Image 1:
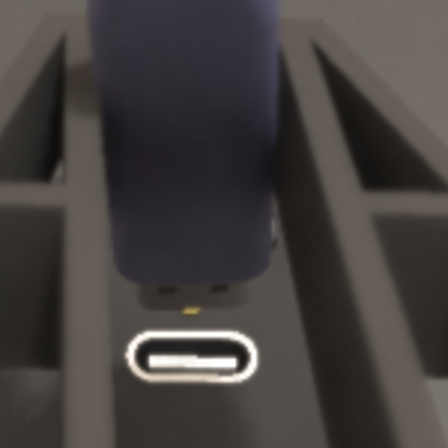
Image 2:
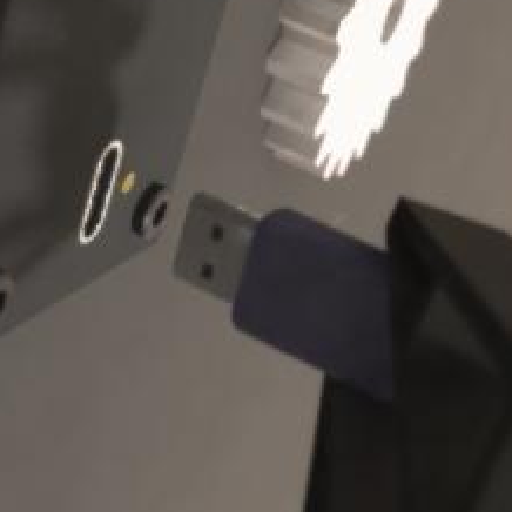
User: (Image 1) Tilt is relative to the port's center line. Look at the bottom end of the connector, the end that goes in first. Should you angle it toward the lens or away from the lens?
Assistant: toward

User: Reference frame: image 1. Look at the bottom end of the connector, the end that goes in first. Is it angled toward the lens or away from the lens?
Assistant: away

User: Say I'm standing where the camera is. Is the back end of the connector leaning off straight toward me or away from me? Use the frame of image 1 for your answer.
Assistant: Toward
